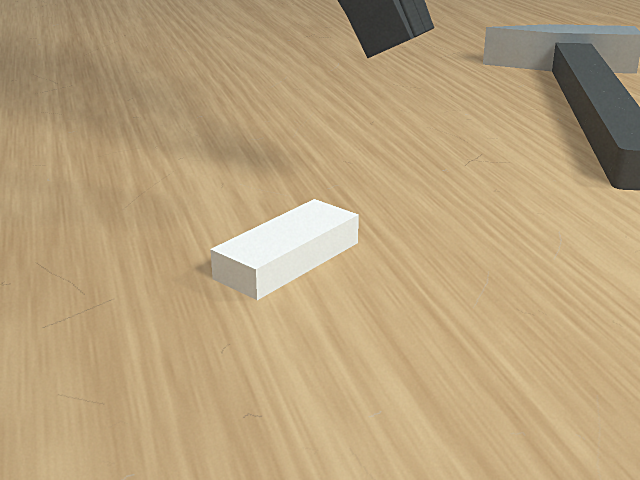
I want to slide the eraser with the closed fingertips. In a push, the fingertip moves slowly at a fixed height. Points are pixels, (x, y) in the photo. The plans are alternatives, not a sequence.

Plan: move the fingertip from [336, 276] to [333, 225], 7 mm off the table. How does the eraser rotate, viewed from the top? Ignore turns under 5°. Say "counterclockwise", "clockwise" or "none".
counterclockwise

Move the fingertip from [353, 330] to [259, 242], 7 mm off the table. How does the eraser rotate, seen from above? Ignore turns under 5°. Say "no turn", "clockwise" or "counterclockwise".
clockwise

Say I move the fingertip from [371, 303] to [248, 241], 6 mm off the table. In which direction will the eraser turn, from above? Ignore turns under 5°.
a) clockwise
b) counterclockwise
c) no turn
a

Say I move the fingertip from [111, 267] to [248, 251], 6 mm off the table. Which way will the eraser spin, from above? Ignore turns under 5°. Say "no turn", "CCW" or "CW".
CCW
